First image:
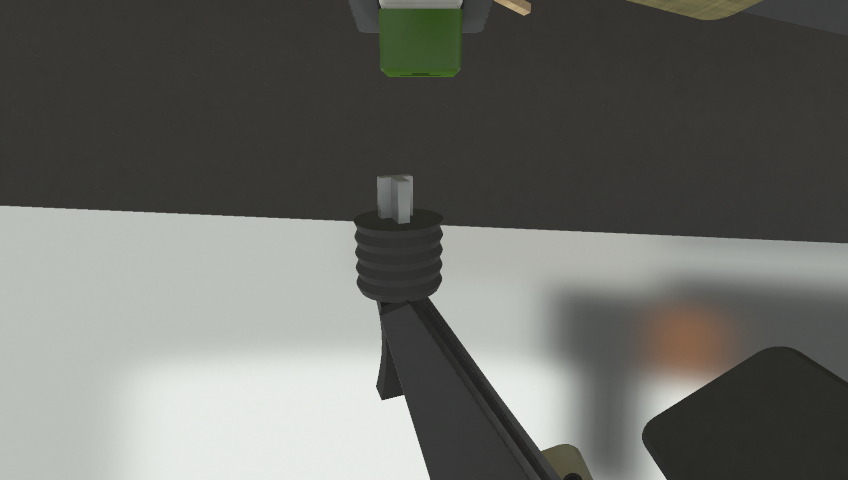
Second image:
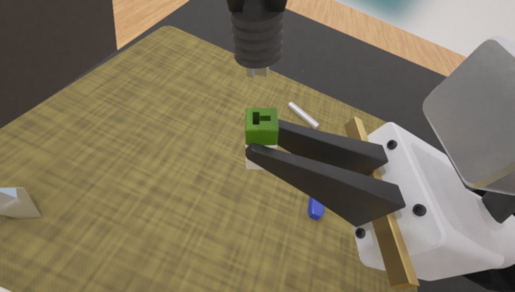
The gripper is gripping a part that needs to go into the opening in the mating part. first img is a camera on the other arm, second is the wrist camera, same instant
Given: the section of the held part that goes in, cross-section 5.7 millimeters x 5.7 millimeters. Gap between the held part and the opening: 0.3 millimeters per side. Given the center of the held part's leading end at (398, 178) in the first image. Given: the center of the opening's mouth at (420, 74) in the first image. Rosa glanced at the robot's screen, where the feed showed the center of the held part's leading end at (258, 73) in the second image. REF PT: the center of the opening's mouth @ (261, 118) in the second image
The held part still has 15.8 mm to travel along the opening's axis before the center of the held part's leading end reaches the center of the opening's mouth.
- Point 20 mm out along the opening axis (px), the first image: (420, 204)
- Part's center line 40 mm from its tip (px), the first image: (401, 385)
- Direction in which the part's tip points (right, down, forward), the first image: [0.00, -0.95, -0.31]
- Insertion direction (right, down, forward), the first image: [0.00, -0.96, -0.27]
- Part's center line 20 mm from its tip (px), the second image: (256, 6)
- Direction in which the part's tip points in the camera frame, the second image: [0.04, 0.64, 0.76]
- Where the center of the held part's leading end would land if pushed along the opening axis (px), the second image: (258, 111)
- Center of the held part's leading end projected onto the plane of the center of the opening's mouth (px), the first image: (397, 75)
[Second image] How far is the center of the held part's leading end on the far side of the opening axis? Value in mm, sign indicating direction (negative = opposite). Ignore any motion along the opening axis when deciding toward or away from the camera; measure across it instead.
3.5
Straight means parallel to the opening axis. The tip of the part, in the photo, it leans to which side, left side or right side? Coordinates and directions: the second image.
right
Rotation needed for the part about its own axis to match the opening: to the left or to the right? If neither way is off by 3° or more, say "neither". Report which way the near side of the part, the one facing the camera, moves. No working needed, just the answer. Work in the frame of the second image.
Right
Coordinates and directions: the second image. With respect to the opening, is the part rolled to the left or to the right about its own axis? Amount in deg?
Left, 20°
